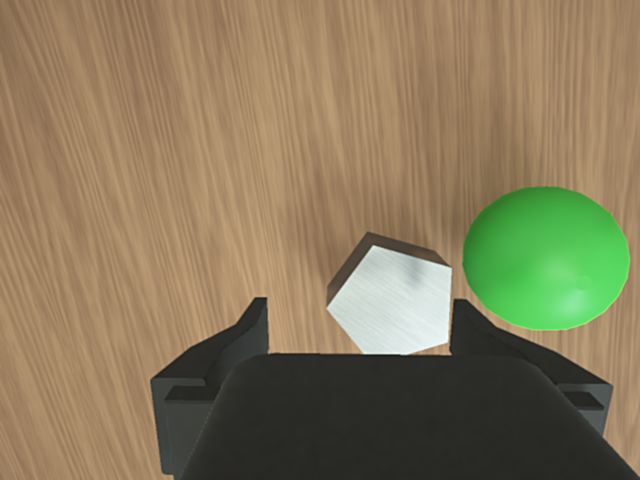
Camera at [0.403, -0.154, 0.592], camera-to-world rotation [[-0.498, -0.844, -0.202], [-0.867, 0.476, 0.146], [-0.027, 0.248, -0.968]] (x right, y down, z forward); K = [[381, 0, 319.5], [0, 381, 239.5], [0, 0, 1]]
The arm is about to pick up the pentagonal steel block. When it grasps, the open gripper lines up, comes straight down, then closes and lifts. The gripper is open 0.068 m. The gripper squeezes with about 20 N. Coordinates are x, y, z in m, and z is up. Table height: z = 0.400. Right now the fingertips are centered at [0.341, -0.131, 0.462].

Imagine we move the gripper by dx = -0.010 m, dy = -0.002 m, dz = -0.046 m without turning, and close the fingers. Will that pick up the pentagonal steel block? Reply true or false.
false

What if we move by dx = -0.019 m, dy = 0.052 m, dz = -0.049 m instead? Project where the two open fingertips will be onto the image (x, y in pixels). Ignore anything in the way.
[217, 352] and [346, 354]
